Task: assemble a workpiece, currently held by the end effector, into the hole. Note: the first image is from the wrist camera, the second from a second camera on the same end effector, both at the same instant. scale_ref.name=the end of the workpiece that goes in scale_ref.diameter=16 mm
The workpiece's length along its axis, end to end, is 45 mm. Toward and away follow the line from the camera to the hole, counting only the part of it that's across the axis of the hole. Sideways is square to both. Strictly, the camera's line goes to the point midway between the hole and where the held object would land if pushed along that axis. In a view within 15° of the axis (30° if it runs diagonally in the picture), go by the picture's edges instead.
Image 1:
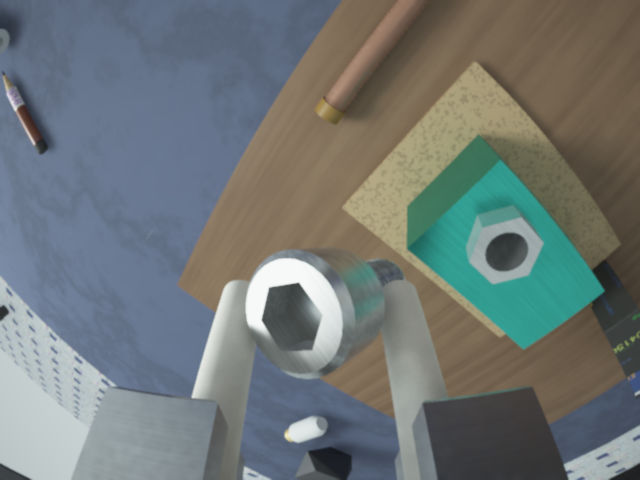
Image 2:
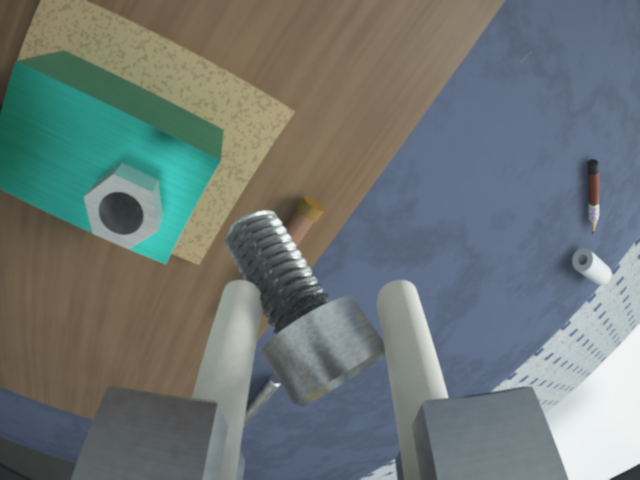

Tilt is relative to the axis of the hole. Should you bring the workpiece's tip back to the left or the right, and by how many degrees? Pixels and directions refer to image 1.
The left, 10°
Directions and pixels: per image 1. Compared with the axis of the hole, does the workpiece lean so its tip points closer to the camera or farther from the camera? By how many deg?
31 degrees farther
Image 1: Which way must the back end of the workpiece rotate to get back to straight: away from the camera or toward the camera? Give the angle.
Away from the camera, 31°
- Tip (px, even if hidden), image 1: [381, 284]
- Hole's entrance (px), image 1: [507, 252]
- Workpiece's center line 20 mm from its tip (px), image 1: [351, 296]
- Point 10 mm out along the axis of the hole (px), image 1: [513, 268]
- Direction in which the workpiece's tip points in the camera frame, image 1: [0.52, -0.02, 0.85]
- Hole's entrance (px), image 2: [120, 214]
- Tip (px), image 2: [250, 228]
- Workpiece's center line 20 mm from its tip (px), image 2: [287, 291]
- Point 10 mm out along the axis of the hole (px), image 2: [112, 229]
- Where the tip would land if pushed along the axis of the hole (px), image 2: [246, 189]
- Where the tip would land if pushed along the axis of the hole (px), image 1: [387, 243]
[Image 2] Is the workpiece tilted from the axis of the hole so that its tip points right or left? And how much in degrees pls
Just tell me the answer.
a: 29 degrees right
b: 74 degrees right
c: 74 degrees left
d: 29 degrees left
d
